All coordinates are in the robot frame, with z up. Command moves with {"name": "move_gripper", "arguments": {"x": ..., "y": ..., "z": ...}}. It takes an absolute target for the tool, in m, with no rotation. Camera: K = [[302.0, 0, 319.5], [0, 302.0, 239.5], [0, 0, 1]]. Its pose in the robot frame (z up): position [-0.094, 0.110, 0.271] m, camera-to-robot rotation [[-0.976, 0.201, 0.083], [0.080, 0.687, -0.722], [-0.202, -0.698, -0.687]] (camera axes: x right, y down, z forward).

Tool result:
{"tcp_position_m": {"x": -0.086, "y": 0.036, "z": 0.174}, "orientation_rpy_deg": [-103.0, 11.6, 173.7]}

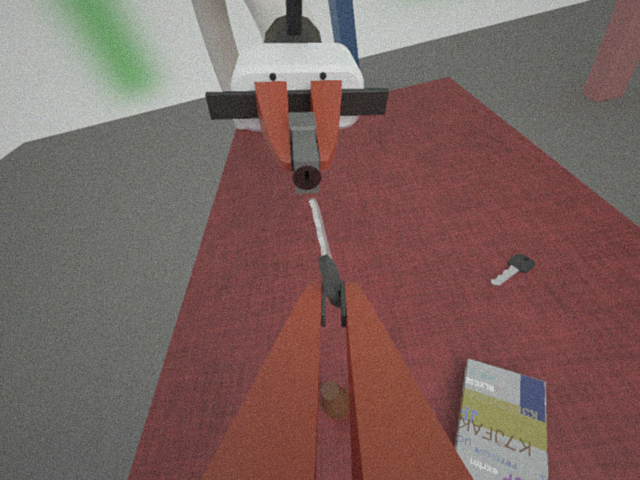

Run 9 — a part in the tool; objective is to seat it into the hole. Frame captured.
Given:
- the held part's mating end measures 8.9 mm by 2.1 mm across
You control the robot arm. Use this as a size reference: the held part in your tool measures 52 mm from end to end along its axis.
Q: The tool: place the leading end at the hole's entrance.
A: {"name": "move_gripper", "arguments": {"x": -0.084, "y": 0.018, "z": 0.175}}
